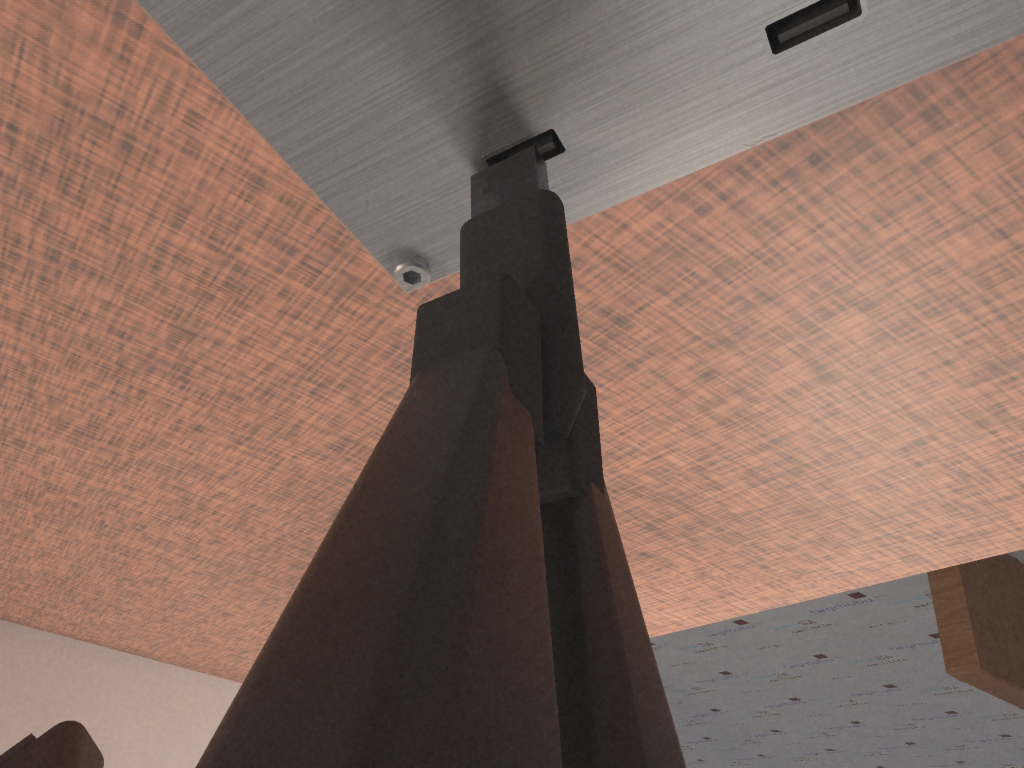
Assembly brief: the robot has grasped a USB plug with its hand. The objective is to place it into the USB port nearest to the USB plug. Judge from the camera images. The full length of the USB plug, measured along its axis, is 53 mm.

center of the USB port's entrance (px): (525, 155)
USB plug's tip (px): (508, 169)
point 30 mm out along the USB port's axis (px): (527, 286)
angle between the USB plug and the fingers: 3°
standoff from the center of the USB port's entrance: 1 mm
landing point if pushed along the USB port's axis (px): (508, 165)
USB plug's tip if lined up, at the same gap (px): (525, 160)
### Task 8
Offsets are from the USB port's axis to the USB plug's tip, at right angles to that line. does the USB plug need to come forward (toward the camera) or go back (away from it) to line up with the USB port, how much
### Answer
forward, 2 mm
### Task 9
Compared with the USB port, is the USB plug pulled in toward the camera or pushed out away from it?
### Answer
Pushed out
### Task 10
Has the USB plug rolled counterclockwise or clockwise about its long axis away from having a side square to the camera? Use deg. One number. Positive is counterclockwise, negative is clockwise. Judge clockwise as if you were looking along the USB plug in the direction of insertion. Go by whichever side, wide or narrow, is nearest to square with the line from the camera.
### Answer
26
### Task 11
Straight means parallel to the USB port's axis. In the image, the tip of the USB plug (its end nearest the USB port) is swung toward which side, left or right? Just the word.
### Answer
left
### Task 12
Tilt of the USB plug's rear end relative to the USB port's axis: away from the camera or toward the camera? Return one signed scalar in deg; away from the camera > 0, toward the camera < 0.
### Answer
1
